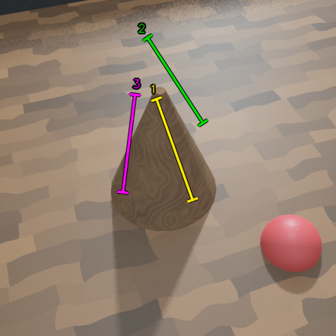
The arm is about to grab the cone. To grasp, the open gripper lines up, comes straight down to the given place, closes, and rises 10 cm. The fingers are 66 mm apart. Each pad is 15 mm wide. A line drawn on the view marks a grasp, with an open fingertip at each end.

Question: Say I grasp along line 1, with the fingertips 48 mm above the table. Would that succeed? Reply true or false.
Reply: true
